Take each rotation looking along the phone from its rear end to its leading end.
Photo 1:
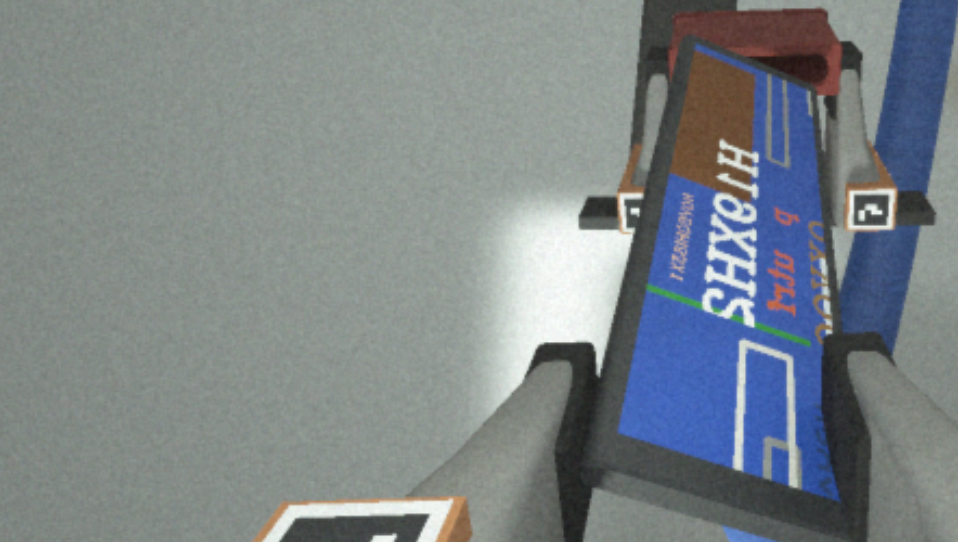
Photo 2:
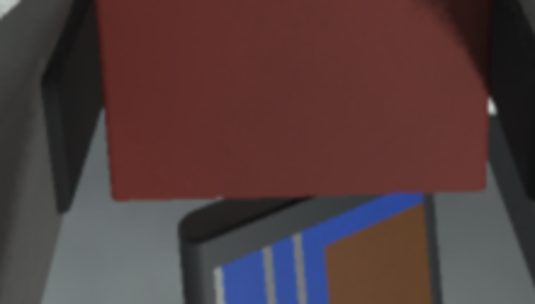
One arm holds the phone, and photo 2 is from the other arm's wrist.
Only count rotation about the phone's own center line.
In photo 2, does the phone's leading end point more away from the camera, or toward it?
Toward
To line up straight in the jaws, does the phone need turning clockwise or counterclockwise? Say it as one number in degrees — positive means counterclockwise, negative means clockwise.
25
